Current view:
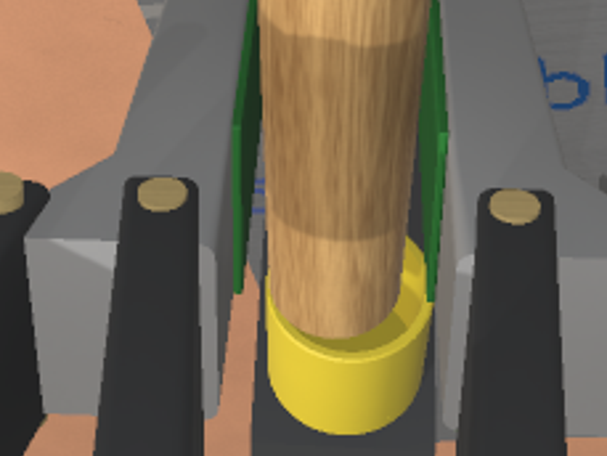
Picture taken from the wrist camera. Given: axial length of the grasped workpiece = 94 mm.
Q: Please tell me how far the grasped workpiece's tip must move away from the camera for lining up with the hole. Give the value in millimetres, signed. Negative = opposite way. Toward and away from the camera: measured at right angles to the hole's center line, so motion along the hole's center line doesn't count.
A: 1.1
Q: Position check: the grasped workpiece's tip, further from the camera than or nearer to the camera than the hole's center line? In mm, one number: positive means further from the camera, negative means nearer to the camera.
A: -1.1
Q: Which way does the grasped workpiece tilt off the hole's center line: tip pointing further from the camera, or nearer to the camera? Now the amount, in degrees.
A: Further, 0.1°
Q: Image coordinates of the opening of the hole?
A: (350, 285)
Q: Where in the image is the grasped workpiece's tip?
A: (334, 279)
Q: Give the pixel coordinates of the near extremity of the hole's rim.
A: (346, 352)
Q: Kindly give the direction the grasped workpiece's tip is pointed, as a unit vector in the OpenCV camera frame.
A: [0.02, 0.58, 0.82]
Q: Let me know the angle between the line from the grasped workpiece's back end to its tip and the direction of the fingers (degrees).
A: 69.3°
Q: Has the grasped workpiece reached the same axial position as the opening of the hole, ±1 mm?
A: No
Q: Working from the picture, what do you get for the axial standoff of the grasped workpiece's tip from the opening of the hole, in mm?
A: 3.4 mm
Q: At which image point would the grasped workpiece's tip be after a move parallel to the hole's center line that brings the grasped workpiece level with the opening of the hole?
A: (334, 290)
